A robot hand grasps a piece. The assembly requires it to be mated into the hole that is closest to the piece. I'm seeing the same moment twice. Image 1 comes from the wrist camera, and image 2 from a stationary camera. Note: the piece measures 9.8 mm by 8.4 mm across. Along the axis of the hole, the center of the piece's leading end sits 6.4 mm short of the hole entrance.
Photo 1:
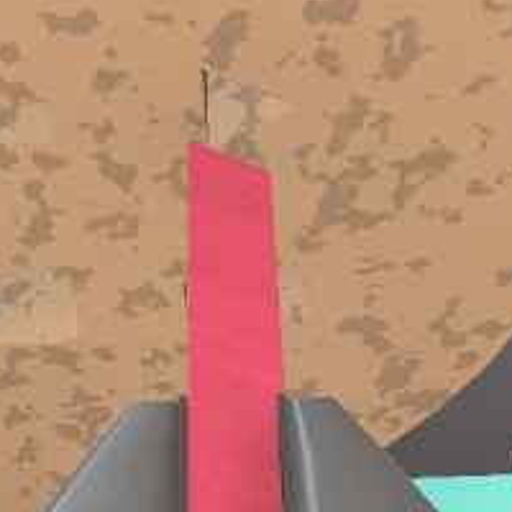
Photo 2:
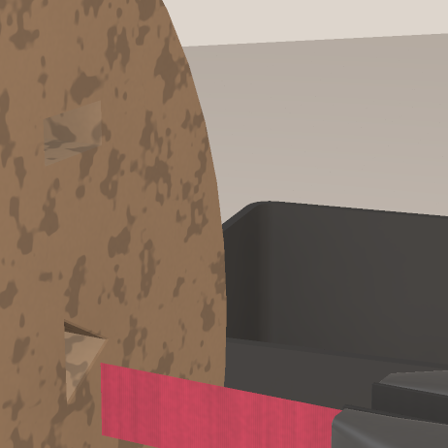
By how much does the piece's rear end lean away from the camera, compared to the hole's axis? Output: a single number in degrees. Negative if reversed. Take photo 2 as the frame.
0
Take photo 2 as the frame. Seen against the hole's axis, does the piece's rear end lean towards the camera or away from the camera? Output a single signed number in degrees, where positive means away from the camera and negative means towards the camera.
0
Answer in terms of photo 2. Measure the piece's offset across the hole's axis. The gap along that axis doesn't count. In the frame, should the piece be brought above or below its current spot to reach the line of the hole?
Above
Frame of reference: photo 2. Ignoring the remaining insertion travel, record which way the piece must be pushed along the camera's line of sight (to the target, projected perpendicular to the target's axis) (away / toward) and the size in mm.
Away, 0.7 mm
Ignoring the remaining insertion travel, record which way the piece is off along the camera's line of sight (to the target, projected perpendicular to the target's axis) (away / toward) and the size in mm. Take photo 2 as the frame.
Toward, 0.7 mm
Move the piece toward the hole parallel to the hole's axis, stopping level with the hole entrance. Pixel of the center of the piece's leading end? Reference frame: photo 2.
[71, 383]
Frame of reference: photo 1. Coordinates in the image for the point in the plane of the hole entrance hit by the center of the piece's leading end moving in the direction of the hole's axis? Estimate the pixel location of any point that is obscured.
[216, 134]
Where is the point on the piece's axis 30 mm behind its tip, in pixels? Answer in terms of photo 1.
[222, 402]
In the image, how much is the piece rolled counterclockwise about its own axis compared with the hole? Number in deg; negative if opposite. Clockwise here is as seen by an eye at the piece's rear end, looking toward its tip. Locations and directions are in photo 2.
-1
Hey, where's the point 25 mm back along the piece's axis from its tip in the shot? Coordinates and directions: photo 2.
[288, 428]
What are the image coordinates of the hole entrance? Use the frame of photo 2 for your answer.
[80, 354]
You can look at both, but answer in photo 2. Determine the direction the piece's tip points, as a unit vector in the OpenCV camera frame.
[-0.86, -0.10, 0.50]
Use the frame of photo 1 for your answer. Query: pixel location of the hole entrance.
[235, 110]
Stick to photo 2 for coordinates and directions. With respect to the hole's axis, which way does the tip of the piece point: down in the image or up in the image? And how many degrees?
0 deg
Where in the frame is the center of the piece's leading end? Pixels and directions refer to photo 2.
[113, 392]
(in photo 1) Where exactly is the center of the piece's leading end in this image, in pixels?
[217, 174]
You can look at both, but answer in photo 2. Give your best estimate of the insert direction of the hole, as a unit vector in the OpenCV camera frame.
[-0.86, -0.11, 0.50]
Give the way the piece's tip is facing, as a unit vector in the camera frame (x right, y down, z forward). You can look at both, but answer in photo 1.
[0.01, -0.65, 0.76]
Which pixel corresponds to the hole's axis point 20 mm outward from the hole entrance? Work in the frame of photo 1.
[241, 244]
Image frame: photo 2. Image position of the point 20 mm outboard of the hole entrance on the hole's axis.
[214, 381]
